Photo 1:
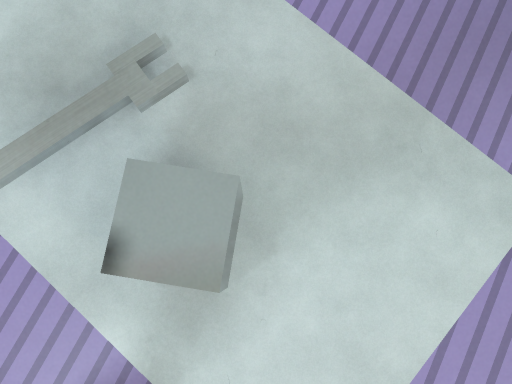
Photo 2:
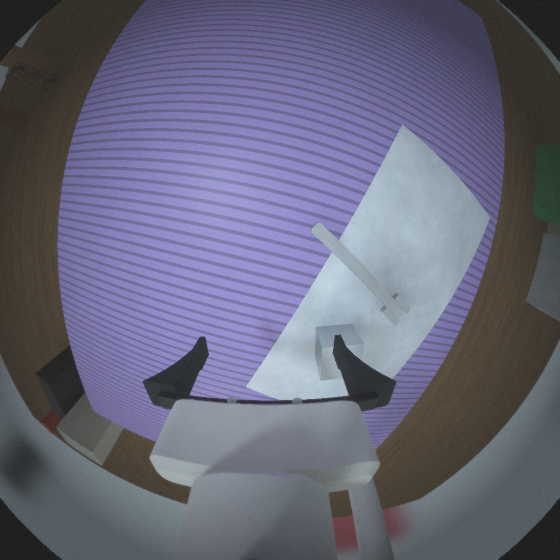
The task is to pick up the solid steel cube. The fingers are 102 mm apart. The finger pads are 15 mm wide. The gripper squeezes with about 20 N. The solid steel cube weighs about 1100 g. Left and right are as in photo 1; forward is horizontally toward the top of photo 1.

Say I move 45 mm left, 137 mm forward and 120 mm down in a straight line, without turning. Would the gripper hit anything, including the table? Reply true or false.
true
